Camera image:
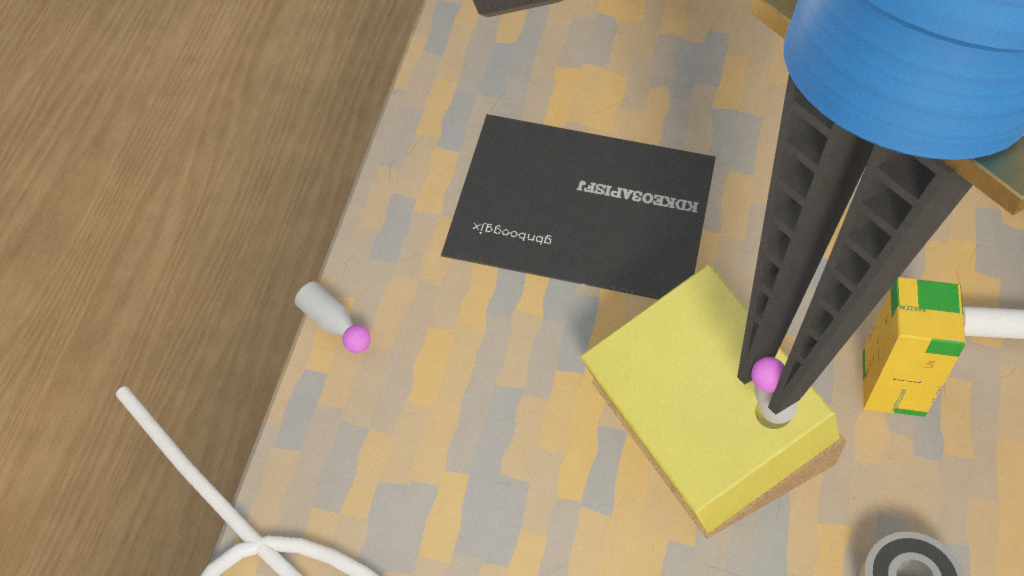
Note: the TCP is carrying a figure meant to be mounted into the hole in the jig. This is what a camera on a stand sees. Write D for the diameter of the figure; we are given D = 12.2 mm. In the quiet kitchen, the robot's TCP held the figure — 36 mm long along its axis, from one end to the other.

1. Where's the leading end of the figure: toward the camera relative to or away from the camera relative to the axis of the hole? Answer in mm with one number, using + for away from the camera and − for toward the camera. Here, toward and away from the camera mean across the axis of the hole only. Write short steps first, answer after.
Leading end at [778, 406], hole at [774, 410]
Gap along the axis ≈ 21.5 mm
Pushed straight in, it lands at [784, 426]
Its miss has a component of 17.9 px toward the camera
Scale that way ≈ 2.77 px/mm
Offset = 17.9 / 2.77 = 6.5 mm
Answer: -6.5
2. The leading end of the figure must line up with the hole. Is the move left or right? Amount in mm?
1.8 mm left
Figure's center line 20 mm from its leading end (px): [772, 386]
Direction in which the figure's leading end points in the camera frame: [0.27, 0.40, 0.87]
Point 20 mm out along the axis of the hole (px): [768, 391]
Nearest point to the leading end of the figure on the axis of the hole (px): [768, 390]
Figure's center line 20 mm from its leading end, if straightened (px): [772, 386]
